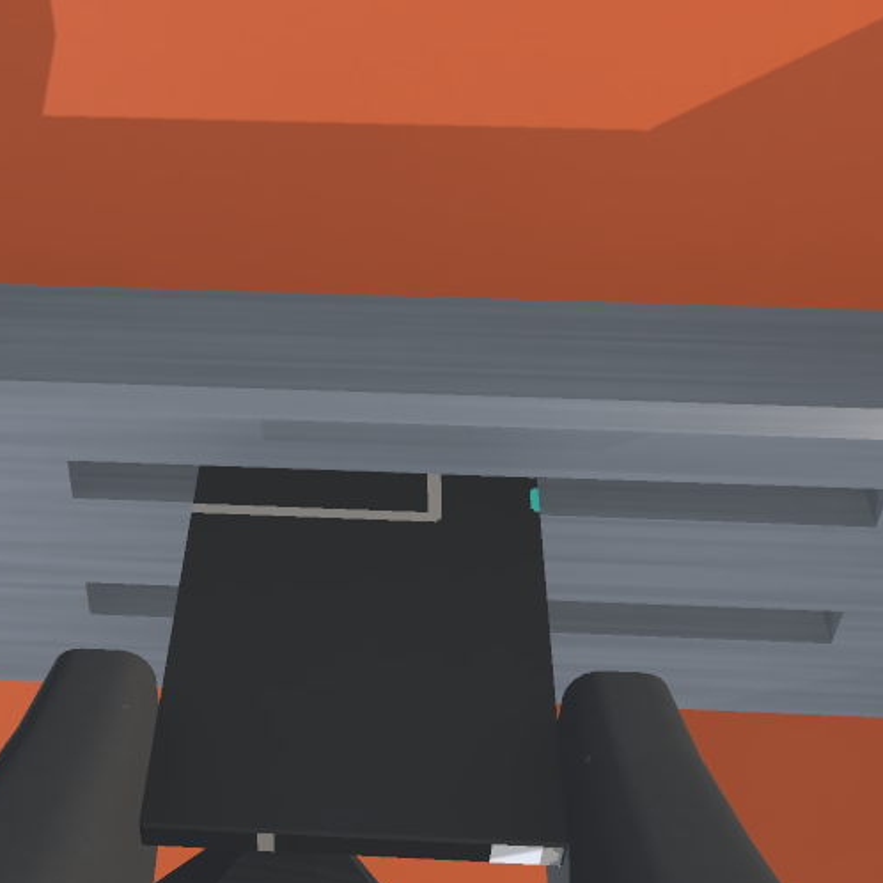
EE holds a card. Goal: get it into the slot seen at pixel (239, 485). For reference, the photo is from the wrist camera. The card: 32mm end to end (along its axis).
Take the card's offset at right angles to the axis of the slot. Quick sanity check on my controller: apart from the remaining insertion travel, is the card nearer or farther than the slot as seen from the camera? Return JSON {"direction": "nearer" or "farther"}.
{"direction": "nearer"}
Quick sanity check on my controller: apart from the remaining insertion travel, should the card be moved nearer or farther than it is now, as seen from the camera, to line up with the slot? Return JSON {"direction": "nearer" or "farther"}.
{"direction": "farther"}
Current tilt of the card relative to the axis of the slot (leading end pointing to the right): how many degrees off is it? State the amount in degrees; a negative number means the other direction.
0
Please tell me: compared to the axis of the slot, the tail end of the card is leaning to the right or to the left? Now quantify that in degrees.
0 degrees
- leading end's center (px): (366, 481)
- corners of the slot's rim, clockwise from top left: (67, 460), (413, 472), (410, 510), (72, 498)
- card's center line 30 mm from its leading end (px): (352, 818)
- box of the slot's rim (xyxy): [67, 460, 413, 510]
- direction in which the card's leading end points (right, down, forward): [0.06, -0.72, 0.69]
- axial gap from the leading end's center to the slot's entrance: 2.3 mm
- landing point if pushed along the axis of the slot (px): (367, 461)
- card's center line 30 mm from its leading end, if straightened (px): (354, 817)
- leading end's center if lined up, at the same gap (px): (237, 505)
